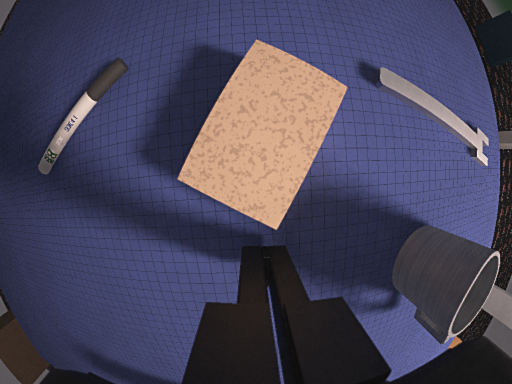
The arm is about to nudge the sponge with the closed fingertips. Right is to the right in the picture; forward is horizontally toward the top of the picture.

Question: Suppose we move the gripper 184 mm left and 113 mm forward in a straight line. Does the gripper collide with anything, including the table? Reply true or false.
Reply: true
